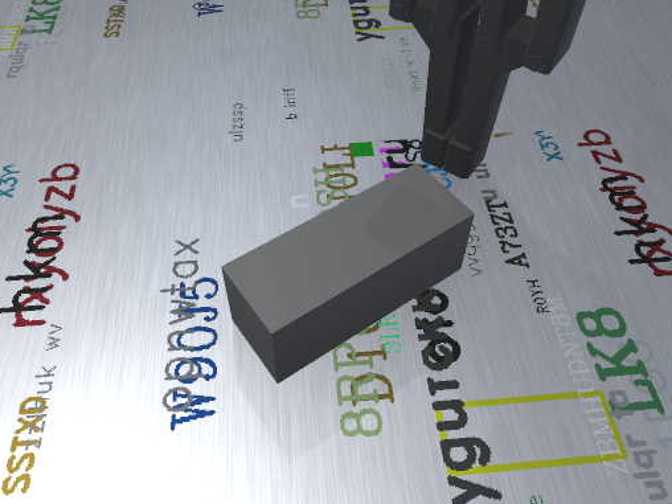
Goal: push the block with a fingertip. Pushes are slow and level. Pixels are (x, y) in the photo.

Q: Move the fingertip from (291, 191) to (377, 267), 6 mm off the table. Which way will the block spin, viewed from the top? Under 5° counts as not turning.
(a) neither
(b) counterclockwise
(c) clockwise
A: c
